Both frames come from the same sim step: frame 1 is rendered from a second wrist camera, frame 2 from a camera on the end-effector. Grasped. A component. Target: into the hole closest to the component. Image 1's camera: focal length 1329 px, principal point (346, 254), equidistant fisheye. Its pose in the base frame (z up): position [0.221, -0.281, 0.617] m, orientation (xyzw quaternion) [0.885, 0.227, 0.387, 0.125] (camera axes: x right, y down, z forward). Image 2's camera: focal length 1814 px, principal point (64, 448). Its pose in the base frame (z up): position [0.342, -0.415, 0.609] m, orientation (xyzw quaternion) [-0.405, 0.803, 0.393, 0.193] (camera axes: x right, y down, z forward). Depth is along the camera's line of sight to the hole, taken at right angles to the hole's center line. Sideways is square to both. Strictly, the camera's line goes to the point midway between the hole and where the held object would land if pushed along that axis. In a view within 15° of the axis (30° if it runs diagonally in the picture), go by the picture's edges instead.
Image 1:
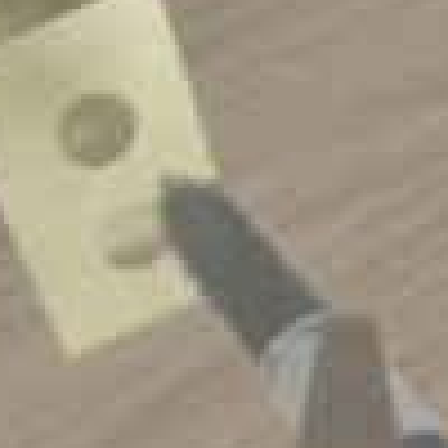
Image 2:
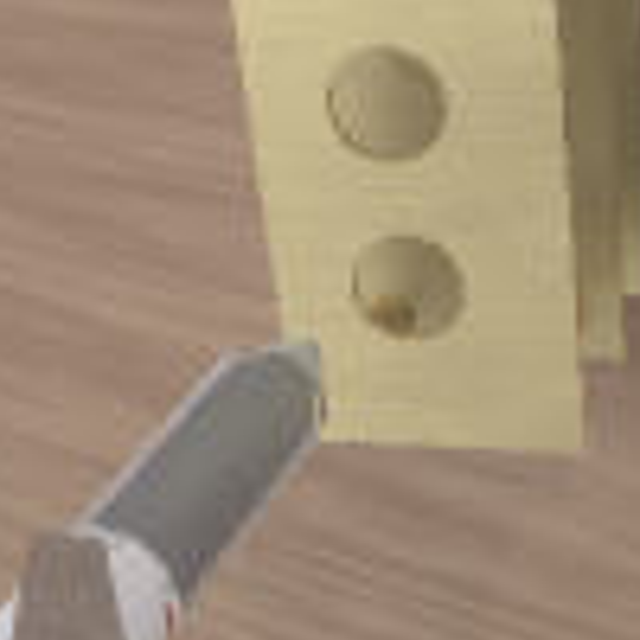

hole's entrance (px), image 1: (97, 129)
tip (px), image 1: (168, 182)
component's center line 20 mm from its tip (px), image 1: (228, 257)
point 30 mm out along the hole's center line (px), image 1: (163, 236)
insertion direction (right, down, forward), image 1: [-0.42, -0.51, 0.75]
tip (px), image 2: (308, 351)
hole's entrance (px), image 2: (407, 288)
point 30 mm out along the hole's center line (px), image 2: (314, 433)
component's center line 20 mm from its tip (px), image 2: (224, 454)
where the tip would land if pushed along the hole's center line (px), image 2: (361, 274)
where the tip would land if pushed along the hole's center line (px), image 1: (130, 125)
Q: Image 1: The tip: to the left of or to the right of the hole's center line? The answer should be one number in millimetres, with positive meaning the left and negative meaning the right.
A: -4.3
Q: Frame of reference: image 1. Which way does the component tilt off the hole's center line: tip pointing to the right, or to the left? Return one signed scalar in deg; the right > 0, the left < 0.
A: -3
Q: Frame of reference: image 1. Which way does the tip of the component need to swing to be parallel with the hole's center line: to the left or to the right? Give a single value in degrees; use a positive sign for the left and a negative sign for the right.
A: -3
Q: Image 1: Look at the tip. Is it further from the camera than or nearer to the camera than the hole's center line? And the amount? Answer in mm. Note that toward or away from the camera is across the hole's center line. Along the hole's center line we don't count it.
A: 2.4 mm further
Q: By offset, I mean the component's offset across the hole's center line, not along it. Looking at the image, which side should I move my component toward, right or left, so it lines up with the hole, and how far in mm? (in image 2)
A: Right, 4.7 mm
